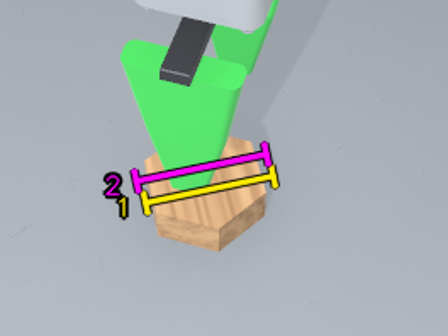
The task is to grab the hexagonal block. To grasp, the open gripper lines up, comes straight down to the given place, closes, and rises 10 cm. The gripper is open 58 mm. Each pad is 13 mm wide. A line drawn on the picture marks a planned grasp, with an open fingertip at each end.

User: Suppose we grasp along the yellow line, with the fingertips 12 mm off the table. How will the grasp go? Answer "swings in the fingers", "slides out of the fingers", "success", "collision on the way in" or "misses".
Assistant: success
